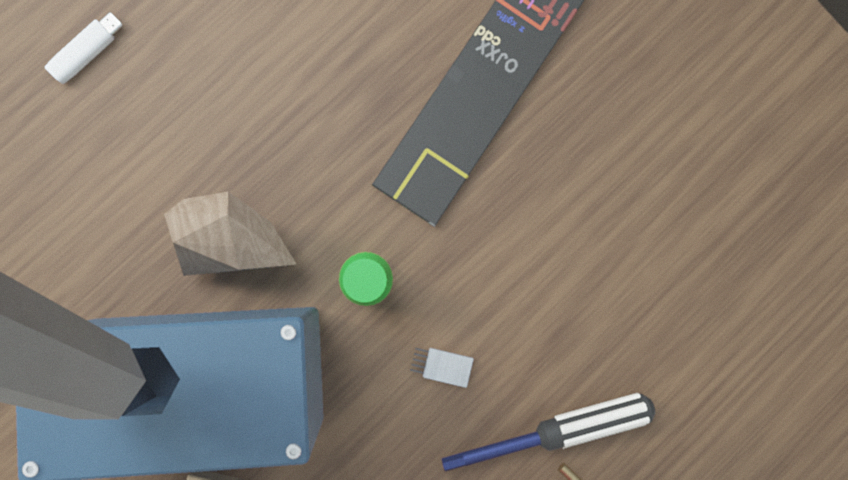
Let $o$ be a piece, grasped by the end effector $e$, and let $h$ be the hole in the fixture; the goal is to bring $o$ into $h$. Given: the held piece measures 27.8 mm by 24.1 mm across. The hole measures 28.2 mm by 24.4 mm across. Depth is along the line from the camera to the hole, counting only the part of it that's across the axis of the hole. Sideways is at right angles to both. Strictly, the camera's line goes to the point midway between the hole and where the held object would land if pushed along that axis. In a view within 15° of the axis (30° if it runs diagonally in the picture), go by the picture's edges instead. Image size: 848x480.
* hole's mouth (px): x=140, y=381
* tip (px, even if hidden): x=103, y=381
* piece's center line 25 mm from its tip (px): x=68, y=368
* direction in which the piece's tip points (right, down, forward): [-0.03, 0.35, 0.94]
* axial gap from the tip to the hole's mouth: 27 mm
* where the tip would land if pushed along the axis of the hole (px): x=133, y=369
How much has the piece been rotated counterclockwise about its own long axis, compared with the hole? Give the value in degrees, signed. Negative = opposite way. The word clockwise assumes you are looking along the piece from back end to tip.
-3.2
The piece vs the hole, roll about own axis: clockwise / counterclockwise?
clockwise
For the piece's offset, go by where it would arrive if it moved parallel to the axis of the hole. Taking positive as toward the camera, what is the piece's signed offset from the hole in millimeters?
-1 mm
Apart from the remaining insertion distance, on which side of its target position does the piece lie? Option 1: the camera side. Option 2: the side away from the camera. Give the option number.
2
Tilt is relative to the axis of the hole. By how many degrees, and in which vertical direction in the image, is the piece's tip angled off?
17.3° down
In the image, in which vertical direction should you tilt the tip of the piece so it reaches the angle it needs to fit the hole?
Up
